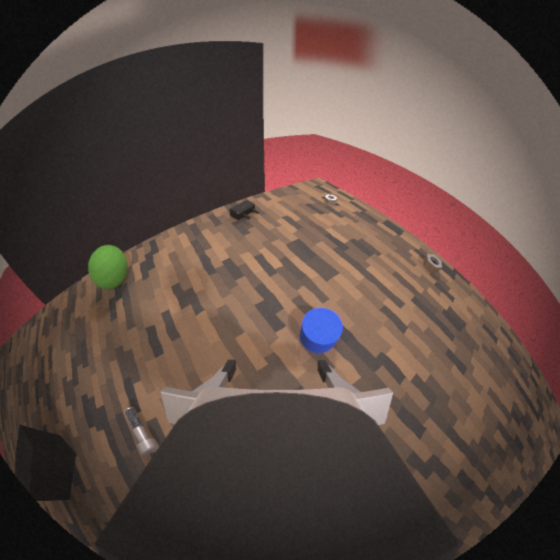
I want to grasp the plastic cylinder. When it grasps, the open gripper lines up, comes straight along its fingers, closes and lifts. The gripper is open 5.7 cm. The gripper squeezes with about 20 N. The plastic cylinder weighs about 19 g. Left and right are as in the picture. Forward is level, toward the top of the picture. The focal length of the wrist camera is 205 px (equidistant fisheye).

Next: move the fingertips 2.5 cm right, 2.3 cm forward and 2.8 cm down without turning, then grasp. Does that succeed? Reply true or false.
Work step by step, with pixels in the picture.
Open fingertips: (272, 349) and (337, 347)
Their height above the table: 0.5 cm
Way in: clear.
The fingers overlap it by 0.7 cm from their tips.
They only catch its edge, so the first finger pushes it aside.
Answer: false
